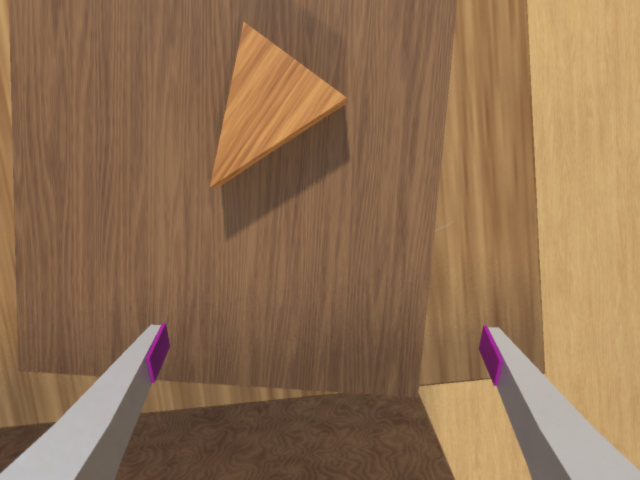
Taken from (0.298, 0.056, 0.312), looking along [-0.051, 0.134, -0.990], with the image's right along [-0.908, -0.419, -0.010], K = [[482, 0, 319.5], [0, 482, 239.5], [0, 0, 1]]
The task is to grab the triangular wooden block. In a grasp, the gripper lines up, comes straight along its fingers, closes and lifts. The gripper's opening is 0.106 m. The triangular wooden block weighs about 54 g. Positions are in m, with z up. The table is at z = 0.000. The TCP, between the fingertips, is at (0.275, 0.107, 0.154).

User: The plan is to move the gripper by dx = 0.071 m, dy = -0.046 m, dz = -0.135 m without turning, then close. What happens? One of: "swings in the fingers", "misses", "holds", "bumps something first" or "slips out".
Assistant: holds

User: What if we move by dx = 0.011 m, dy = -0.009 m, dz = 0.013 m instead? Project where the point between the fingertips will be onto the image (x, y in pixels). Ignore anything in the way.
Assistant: (303, 310)

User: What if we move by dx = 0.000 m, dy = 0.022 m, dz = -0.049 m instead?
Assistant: (303, 340)

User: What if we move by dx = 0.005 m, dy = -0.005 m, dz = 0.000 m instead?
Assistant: (316, 318)

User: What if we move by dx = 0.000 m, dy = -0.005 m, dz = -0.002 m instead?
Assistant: (330, 319)
